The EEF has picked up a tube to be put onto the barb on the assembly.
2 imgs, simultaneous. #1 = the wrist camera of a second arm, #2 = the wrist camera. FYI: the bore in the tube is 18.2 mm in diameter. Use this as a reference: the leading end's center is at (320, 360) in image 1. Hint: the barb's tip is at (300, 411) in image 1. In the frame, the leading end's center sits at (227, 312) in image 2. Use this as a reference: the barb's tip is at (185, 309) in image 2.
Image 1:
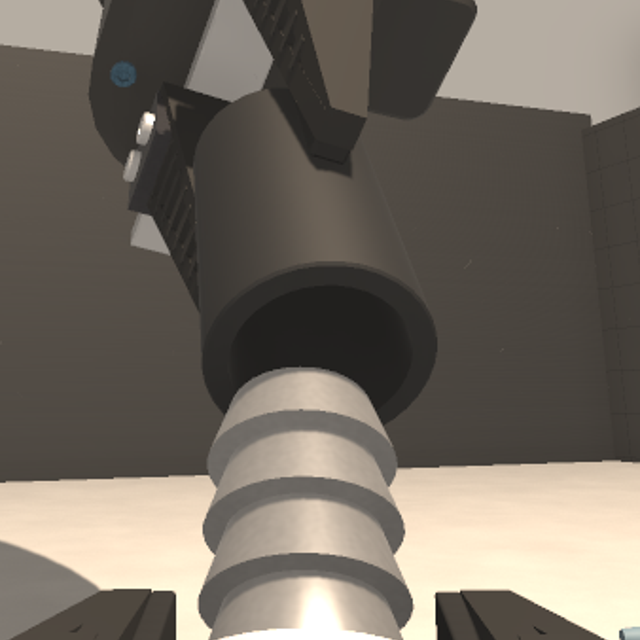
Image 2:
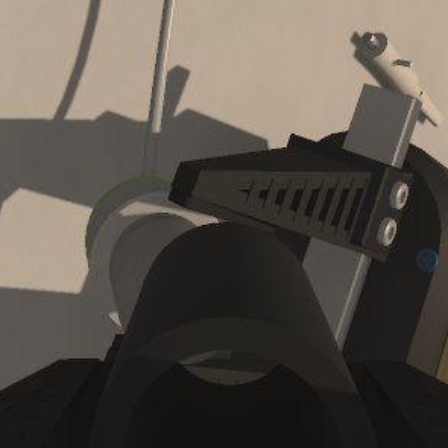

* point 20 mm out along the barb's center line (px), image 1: (297, 267)
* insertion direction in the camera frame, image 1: [-0.03, 0.62, -0.79]
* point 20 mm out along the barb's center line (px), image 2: (213, 360)
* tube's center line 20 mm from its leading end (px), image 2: (229, 372)
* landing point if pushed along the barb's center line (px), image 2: (223, 307)
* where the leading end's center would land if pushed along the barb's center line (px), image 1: (321, 381)
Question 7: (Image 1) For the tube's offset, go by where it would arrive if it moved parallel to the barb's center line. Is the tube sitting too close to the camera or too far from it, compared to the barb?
Too close
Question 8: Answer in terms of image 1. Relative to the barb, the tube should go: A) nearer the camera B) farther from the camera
B
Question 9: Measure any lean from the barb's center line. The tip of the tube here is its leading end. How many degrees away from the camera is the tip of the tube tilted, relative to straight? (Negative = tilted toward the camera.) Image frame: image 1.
-10°
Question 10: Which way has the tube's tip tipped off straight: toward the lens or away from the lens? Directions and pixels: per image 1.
Toward the lens, by 10°.
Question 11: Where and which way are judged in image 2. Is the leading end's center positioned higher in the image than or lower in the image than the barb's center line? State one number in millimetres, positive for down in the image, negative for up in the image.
-0.1
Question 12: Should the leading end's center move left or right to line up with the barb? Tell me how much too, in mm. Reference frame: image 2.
5.2 mm left
